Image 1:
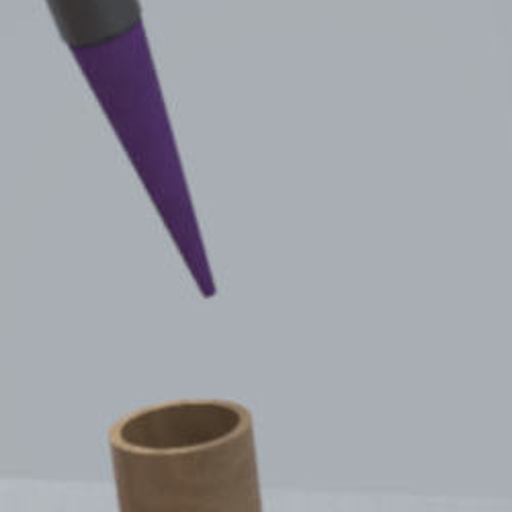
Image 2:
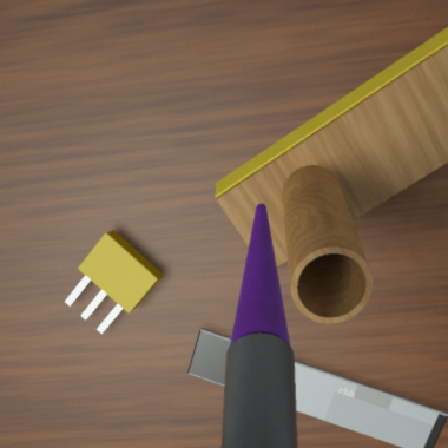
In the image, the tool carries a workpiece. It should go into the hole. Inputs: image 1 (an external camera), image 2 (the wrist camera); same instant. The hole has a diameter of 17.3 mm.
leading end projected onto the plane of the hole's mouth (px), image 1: (217,354)
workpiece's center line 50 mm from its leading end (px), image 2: (260,371)
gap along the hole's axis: 10 mm
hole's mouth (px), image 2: (331,286)
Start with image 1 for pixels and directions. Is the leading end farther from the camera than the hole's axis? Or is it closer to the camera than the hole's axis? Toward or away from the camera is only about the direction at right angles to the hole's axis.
farther
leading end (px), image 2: (261,207)
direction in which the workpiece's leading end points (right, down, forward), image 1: [0.30, 0.81, 0.50]
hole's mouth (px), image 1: (180,425)
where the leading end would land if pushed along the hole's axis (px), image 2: (261,194)
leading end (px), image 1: (209,293)
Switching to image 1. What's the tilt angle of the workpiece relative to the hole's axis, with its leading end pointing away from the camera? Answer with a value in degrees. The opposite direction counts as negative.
10
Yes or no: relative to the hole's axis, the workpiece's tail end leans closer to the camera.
yes
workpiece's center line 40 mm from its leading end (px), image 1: (118,65)
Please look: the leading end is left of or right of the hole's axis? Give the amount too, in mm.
right, 7 mm
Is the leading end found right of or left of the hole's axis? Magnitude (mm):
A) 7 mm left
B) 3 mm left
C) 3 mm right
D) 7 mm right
D
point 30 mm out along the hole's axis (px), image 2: (343,341)
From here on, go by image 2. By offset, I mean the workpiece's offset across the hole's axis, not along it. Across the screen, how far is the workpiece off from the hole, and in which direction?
14 mm to the left
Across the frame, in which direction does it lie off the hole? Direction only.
left
